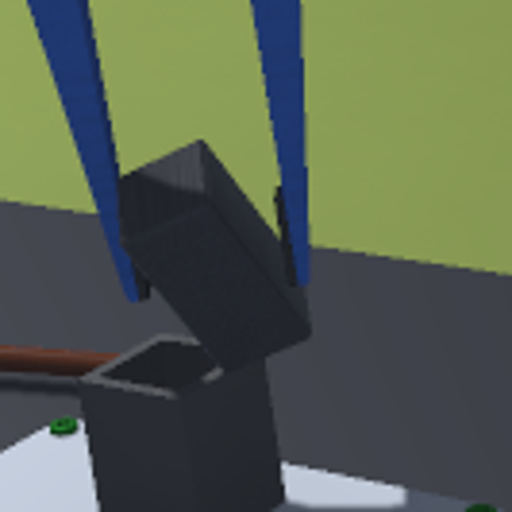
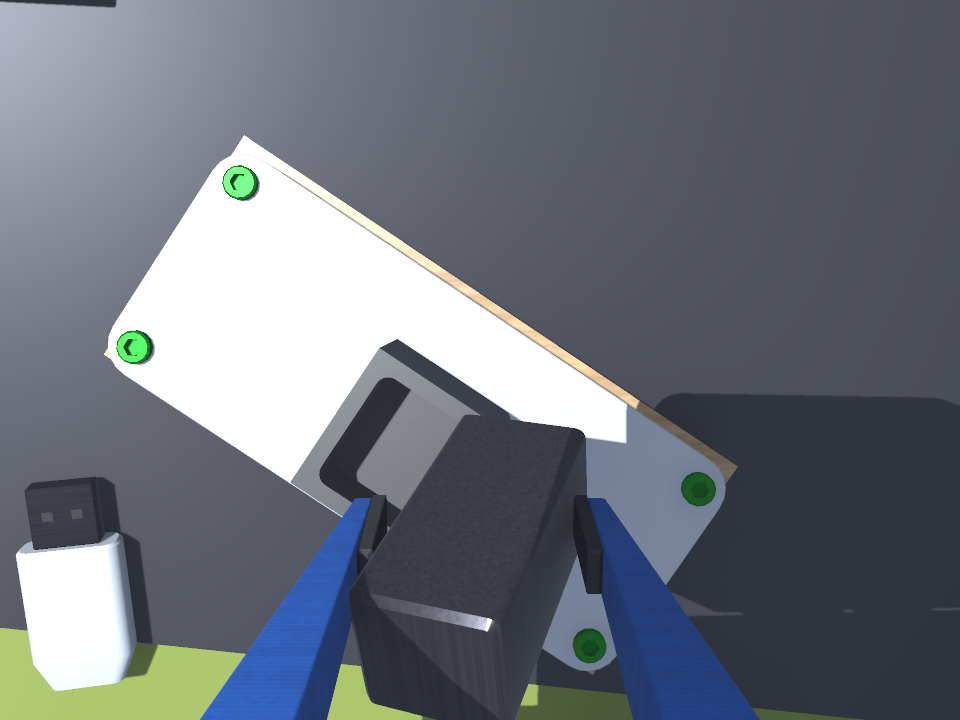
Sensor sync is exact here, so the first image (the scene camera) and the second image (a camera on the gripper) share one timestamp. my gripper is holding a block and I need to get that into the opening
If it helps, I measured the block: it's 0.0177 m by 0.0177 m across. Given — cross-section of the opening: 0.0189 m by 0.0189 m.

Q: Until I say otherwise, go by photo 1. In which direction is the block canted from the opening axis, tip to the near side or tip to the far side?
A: Far side
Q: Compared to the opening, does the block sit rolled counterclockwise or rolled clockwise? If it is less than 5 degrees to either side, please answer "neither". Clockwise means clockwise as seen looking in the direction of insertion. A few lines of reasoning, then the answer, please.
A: Across its tip, its midline runs from (225, 339) to (305, 305)
Matched to the opening, that would run from (230, 318) to (301, 326)
So it's rolled about 34° counterclockwise
So: Counterclockwise
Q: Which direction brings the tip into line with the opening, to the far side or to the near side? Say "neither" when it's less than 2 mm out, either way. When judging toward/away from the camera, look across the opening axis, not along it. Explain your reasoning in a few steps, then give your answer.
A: Tip at (265, 322), opening at (169, 364)
Gap along the axis ≈ 6.2 mm
Pushed straight in, it lands at (270, 355)
Its miss has a component of 5.2 px to the near side
Scale that way ≈ 2.04 px/mm
Offset = 5.2 / 2.04 = 2.5 mm
So: Far side
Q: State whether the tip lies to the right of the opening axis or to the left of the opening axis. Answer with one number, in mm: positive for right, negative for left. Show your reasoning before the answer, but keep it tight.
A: Tip at (265, 322), opening at (169, 364)
Gap along the axis ≈ 6.2 mm
Pushed straight in, it lands at (270, 355)
Its miss has a component of 100.5 px right
Scale that way ≈ 5.63 px/mm
Offset = 100.5 / 5.63 = 17.9 mm
So: 17.9
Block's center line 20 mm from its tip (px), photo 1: (209, 251)
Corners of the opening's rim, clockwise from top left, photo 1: (96, 376), (162, 339), (243, 352), (177, 391)
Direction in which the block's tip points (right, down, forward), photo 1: [0.55, 0.69, 0.47]
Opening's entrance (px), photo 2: (402, 460)
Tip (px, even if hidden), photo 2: (526, 469)
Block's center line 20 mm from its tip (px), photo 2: (478, 565)
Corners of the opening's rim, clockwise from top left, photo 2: (384, 371), (491, 442), (420, 547), (313, 477)
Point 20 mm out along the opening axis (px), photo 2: (388, 489)
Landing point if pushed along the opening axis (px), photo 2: (524, 461)
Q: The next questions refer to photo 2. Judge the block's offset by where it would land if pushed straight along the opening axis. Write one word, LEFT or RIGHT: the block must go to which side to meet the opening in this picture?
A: LEFT
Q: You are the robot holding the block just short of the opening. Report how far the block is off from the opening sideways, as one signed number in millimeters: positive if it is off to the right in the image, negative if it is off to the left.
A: +18.0 mm
